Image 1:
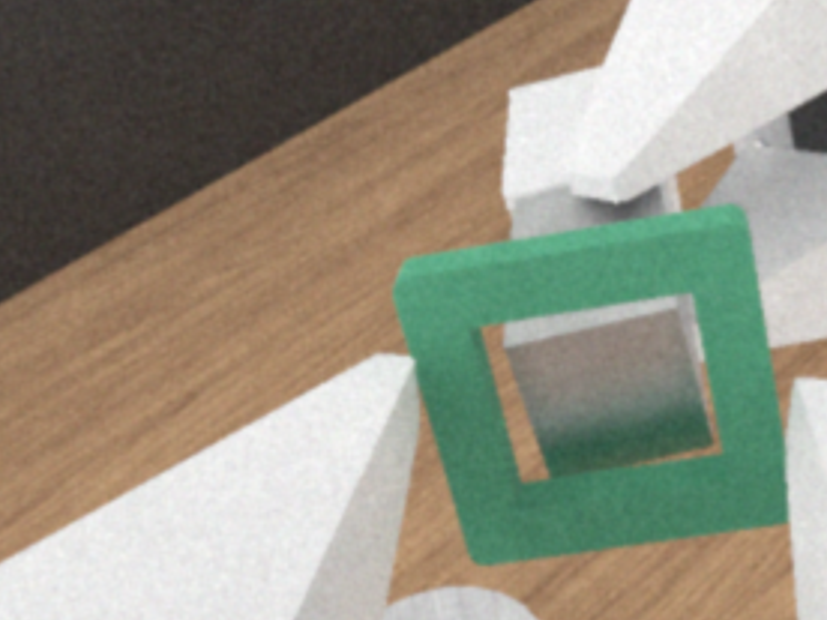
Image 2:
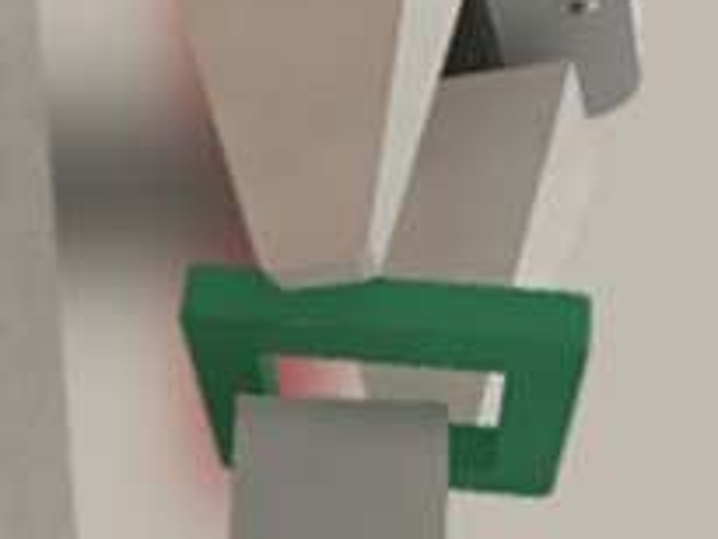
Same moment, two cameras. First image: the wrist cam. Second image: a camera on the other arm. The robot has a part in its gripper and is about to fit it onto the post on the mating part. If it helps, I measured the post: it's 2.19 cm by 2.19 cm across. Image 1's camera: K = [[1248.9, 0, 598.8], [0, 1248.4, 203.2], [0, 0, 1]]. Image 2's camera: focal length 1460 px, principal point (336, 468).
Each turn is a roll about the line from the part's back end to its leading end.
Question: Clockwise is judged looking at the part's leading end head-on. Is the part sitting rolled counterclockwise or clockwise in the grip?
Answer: clockwise

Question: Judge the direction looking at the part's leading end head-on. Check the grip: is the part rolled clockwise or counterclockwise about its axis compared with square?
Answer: clockwise

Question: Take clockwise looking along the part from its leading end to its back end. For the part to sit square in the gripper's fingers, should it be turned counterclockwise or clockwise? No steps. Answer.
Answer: counterclockwise

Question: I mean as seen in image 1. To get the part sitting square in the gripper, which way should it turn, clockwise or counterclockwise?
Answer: clockwise
